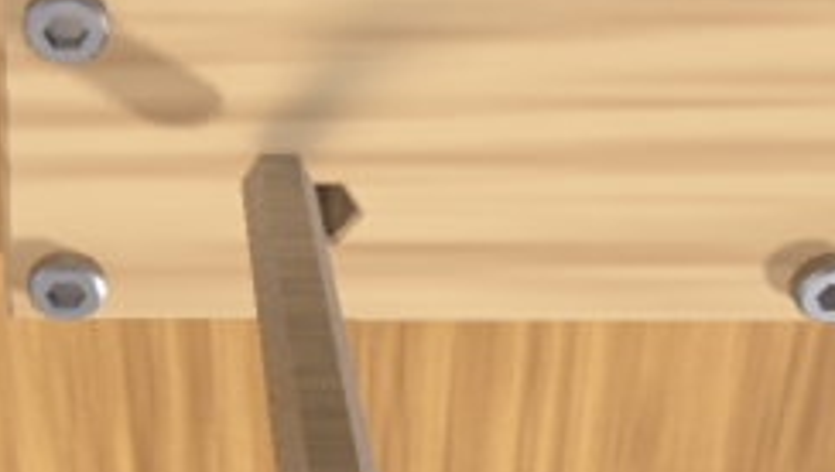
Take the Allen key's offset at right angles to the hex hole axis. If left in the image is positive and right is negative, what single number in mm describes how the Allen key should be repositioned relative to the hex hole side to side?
-3.0 mm

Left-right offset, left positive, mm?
3.0 mm

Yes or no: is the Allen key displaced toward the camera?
Yes

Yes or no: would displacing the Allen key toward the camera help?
No

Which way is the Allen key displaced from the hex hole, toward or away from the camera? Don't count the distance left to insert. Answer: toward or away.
toward

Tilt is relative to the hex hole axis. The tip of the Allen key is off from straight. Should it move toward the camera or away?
toward

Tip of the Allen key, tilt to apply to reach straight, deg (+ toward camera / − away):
14°
